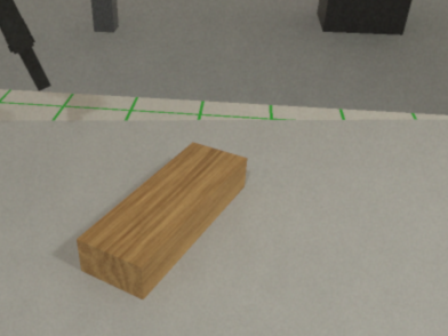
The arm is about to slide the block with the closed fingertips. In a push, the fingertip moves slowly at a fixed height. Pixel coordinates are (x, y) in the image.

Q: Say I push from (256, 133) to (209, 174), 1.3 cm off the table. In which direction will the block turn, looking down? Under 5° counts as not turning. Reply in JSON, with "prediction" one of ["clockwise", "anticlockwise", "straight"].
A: {"prediction": "straight"}
